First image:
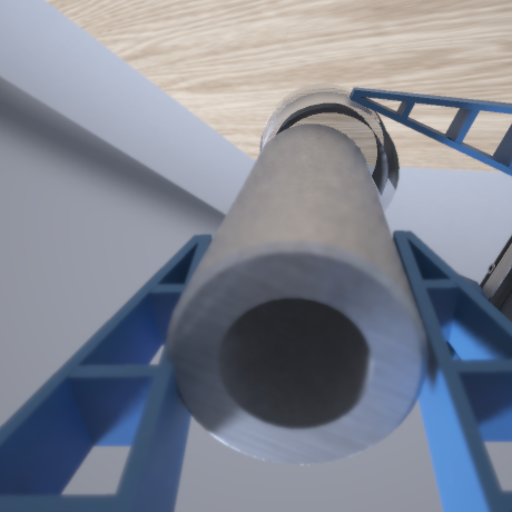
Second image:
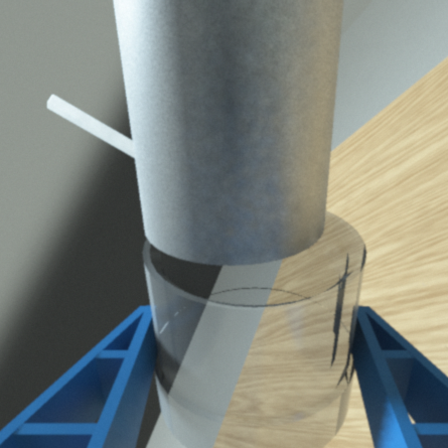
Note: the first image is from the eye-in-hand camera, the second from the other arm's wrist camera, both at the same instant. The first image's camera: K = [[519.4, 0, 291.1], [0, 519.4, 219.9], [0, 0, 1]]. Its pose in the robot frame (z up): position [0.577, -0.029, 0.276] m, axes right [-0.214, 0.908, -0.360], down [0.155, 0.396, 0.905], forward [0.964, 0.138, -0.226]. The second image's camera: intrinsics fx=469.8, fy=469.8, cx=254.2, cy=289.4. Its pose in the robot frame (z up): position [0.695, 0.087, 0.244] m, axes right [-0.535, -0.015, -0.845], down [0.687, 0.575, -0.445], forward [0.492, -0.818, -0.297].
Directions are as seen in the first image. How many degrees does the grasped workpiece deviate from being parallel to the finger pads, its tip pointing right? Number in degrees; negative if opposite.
3
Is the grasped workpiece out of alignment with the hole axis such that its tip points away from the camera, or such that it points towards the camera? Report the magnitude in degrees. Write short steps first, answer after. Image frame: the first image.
Tip at (310, 182)
50 mm back along its center line: (306, 238)
If it were straight, that would be at (315, 242)
The difference has a component of 5.4 px towards the camera
At about 3.91 px/mm, that's 5.4 / 3.91 = 1.4 mm
Its rear end leans asin(1.4 / 50) = 2° that way, so its tip points away from the camera
Answer: 2 degrees away
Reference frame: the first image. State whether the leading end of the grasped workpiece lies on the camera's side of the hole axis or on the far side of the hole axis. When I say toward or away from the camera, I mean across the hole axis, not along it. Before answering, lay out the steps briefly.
The first image: tip at (310, 182), hole at (328, 174)
The second image: tip at (234, 222), hole at (254, 242)
Let g be the gap along the axis, d the offset away from the first image's camera, and s the offset to the right in the first image
s ≈ -6.1 mm
In the first image it looks 1.4 mm out along the axis: 0.28 g + 0.96 d + 0.06 s = 1.4
In the second image it looks 4.4 mm out along the axis: 0.87 g - 0.27 d - 0.41 s = 4.4
Solving: g = 2.5 mm, d = 1.1 mm
Answer: far side
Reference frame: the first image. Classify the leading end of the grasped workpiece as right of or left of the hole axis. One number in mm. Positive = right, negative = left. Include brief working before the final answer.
Tip at (310, 182), hole at (328, 174)
Gap along the axis ≈ 2.6 mm
Pushed straight in, it lands at (310, 180)
Its miss has a component of 18.4 px left
Scale that way ≈ 3.03 px/mm
Offset = 18.4 / 3.03 = 6.1 mm
Answer: -6.1
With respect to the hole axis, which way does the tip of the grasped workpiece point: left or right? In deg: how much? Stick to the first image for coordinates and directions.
2 degrees right
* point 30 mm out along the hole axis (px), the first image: (334, 203)
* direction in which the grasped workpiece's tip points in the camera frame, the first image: [0.06, -0.33, 0.94]
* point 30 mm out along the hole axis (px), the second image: (254, 92)
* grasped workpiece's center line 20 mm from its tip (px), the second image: (232, 126)
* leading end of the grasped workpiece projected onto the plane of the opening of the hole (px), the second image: (235, 232)
